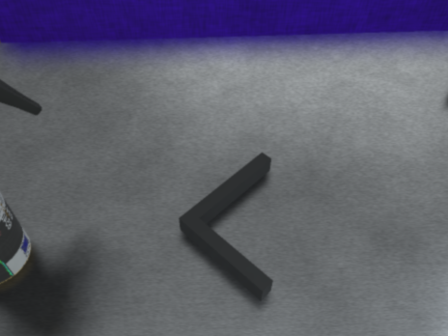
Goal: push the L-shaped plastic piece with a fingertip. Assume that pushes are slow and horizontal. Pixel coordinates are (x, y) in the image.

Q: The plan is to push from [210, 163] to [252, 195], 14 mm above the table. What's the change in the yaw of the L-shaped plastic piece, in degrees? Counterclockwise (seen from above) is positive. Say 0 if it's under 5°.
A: -19
